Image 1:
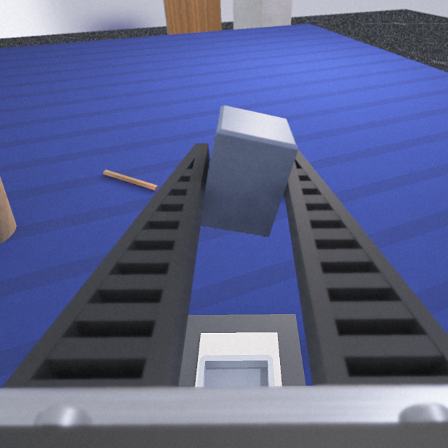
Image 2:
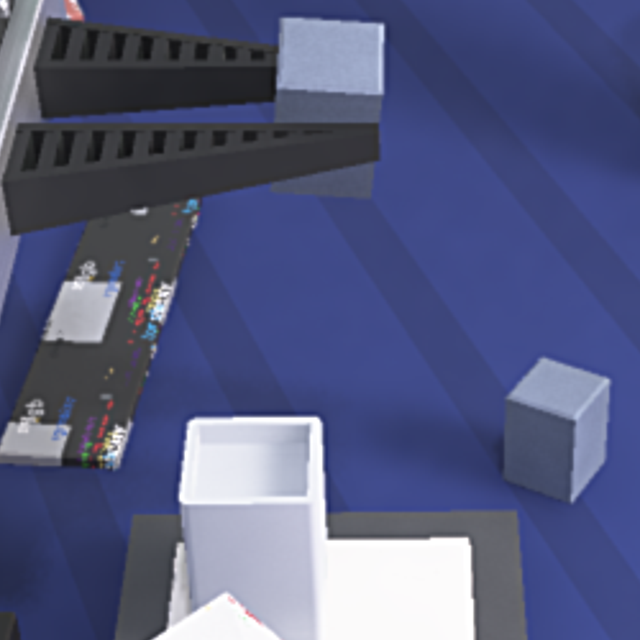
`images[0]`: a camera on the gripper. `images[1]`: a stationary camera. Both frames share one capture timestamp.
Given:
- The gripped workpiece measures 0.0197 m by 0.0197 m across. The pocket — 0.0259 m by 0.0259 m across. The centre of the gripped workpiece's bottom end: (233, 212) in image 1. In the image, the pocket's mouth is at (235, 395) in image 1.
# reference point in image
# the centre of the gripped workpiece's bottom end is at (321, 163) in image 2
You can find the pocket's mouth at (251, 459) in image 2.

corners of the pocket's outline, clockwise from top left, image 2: (198, 424), (310, 423), (307, 496), (189, 497)
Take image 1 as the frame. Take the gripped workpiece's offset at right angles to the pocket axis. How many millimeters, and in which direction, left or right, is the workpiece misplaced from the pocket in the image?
1.5 mm, right
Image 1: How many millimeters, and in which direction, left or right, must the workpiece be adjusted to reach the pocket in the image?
1.5 mm, left
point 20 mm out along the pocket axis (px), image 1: (234, 370)
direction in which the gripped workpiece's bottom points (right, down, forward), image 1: [-0.23, 0.86, 0.46]
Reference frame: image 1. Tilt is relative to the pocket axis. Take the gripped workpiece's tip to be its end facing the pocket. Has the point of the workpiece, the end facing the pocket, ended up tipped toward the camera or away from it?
Toward the camera
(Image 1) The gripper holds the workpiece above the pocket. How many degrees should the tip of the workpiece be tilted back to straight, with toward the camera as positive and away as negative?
-5°
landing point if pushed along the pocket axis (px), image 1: (237, 346)
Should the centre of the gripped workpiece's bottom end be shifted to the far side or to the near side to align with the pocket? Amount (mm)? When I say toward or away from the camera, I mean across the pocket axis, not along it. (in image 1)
near side, 18.5 mm
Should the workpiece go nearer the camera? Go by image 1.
Yes
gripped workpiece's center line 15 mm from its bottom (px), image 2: (326, 107)
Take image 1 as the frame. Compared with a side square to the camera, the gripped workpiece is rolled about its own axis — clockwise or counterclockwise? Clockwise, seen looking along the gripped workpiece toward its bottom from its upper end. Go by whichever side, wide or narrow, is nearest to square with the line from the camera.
counterclockwise
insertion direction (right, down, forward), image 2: [0.03, 0.77, 0.64]
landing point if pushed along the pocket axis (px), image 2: (334, 459)
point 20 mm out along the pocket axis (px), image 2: (246, 388)
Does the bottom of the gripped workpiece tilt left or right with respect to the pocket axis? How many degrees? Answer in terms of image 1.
left, 13°
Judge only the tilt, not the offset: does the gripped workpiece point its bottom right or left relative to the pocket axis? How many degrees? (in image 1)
left, 13°
